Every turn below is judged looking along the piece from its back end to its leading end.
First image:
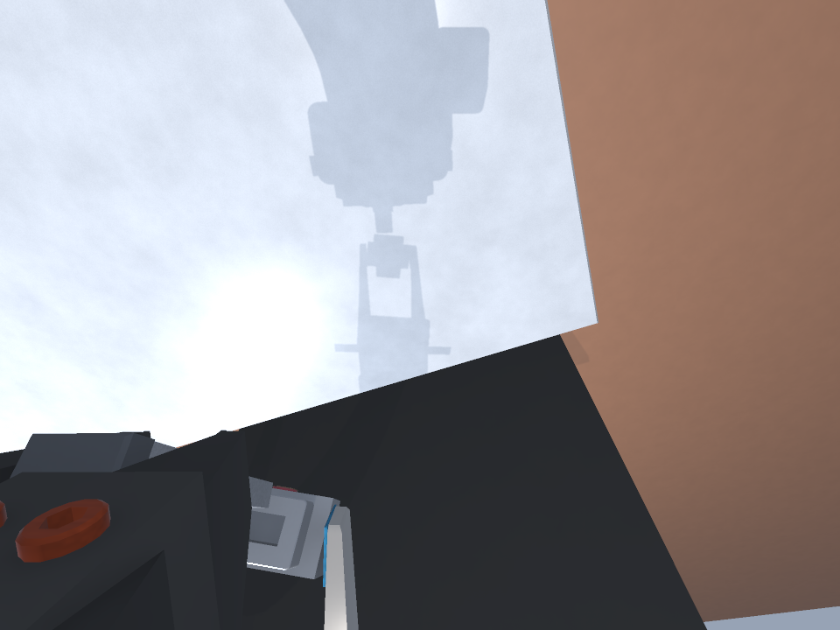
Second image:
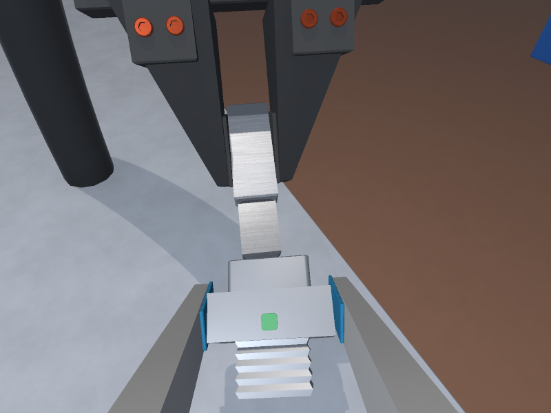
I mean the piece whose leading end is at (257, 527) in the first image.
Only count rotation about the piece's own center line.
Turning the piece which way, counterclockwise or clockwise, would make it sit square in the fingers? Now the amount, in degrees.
clockwise, 6 degrees
